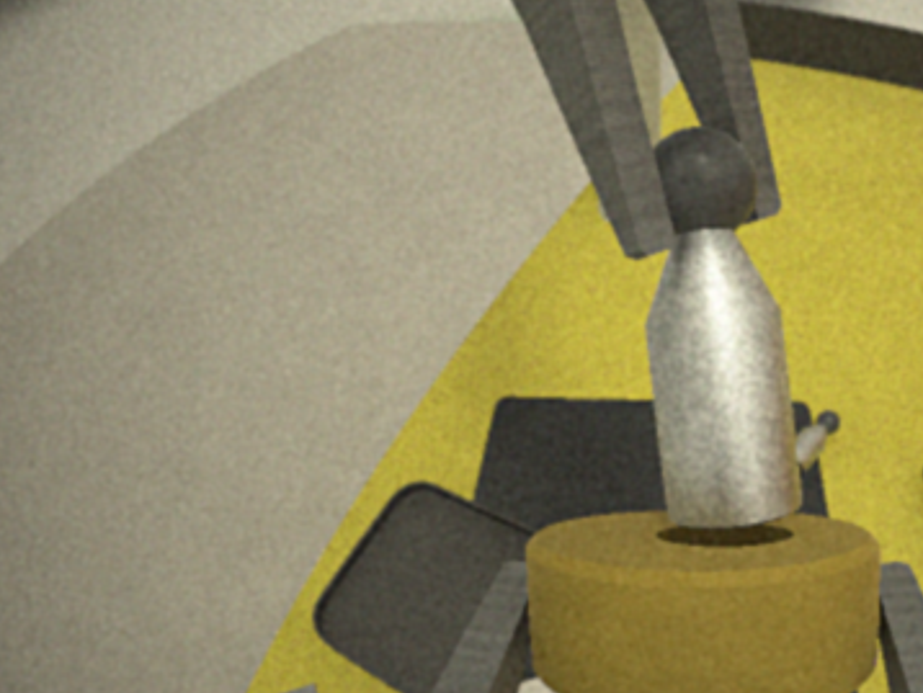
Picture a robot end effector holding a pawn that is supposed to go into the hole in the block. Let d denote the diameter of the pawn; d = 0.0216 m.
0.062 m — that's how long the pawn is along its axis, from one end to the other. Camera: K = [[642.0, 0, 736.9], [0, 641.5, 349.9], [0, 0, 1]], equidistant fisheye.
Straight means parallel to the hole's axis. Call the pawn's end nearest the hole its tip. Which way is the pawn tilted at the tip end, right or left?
Right

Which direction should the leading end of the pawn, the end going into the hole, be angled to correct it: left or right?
left

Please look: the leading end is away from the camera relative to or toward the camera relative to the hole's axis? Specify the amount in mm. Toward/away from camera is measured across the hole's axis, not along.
Hard to tell from this view: somewhere between 4.0 mm toward and 6.0 mm away. A closer look or another angle would help.

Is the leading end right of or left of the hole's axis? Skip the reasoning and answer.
right

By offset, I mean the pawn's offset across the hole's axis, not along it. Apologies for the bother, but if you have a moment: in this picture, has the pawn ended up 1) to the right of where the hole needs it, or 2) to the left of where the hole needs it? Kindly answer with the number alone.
1

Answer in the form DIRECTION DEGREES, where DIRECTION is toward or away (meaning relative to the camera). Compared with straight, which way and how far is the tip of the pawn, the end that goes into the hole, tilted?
away 6

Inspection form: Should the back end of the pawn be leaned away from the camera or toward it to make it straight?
The back end should be leaned 6° away from the camera.

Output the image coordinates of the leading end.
(735, 511)

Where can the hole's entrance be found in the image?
(725, 533)

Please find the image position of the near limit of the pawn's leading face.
(737, 528)

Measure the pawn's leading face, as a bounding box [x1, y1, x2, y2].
[672, 495, 799, 529]

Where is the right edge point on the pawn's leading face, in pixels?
(799, 503)

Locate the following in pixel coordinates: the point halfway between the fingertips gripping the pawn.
(712, 235)

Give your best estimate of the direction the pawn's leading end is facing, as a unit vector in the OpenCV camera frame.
[0.12, 0.99, -0.01]

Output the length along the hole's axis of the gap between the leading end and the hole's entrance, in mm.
3.4 mm

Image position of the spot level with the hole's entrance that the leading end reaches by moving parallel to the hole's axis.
(736, 531)
